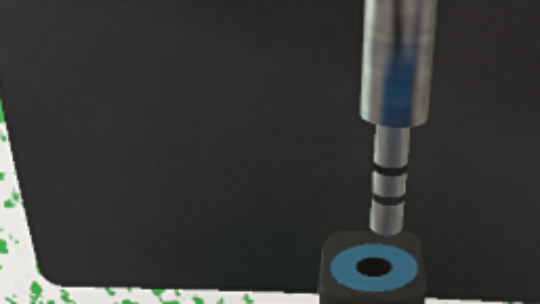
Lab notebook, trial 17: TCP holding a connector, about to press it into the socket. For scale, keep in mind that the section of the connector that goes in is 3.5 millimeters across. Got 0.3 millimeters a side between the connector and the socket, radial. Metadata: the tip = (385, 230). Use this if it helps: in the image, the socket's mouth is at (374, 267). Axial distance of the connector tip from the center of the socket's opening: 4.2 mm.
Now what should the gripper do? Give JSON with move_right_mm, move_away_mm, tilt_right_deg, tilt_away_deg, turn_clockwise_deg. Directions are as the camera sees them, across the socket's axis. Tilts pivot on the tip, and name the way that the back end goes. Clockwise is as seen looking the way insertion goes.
{"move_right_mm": -1.3, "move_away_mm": -1.0, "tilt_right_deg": -3, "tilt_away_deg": 1, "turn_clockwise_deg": 0}
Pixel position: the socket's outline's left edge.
(355, 266)
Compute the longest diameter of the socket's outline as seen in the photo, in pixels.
37
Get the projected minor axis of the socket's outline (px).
20
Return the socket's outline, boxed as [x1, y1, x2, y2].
[355, 257, 392, 277]
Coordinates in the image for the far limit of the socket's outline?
(374, 257)
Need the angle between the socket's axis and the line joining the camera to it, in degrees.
57
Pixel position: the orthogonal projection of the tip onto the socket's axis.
(374, 235)
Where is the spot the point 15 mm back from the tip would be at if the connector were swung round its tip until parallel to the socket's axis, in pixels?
(386, 104)
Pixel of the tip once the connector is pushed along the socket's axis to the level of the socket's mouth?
(385, 262)
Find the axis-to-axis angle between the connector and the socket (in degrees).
3
